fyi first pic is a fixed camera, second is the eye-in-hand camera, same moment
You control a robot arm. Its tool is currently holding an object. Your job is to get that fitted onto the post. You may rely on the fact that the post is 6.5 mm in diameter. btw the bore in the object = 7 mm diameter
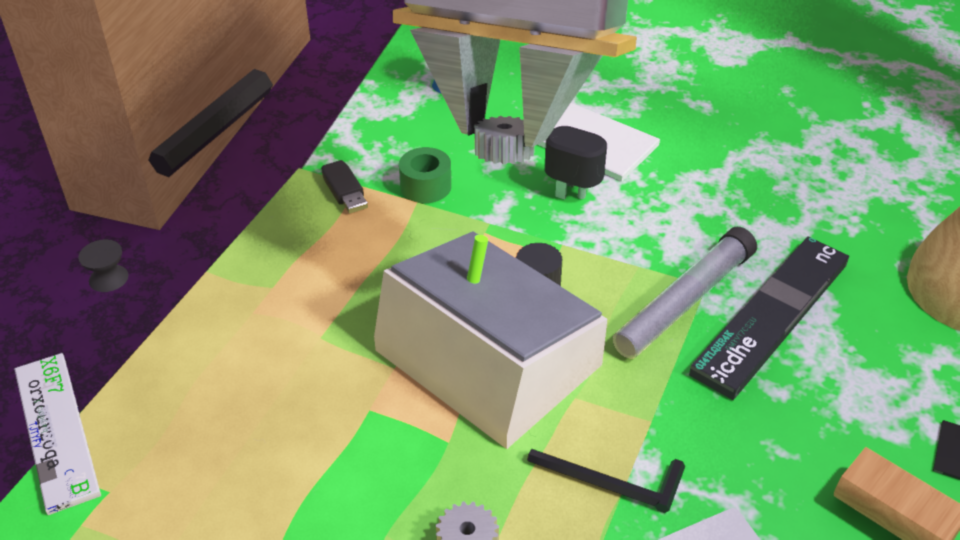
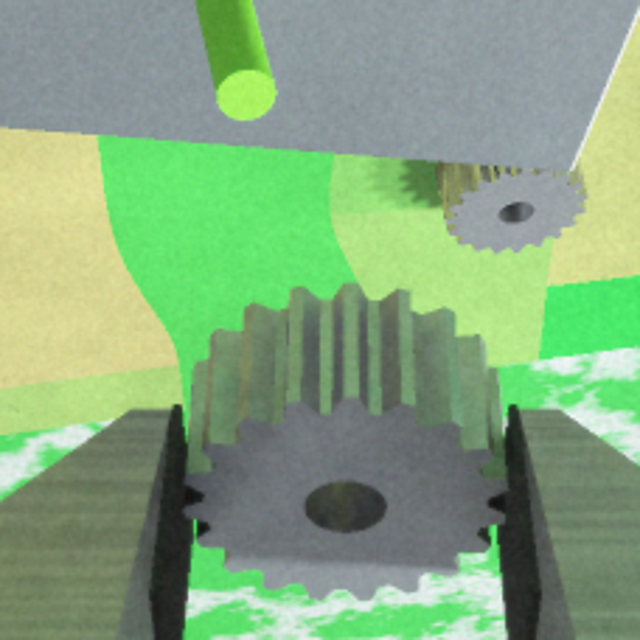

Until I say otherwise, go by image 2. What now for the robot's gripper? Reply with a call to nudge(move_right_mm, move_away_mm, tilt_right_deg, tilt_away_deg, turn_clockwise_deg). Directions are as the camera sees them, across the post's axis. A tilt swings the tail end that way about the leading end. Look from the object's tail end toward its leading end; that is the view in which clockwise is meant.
nudge(-2.2, 1.3, 11, 2, 0)
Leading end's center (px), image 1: (504, 152)
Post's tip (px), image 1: (481, 238)
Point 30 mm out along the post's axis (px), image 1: (492, 184)
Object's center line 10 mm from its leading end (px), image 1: (504, 132)
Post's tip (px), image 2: (246, 95)
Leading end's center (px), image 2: (345, 394)
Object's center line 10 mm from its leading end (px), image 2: (345, 481)
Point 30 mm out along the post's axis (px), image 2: (292, 282)
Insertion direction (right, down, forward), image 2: [-0.19, -0.76, 0.62]
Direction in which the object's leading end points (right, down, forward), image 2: [0.00, -0.78, 0.63]
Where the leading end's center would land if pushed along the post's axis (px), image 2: (263, 80)
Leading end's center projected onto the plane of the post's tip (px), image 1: (486, 238)
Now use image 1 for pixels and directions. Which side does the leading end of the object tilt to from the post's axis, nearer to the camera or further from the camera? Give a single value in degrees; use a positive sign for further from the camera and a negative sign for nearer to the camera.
-4
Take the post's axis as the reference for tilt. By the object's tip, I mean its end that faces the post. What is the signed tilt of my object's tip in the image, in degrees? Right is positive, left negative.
10°
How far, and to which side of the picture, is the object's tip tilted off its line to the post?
10° to the right
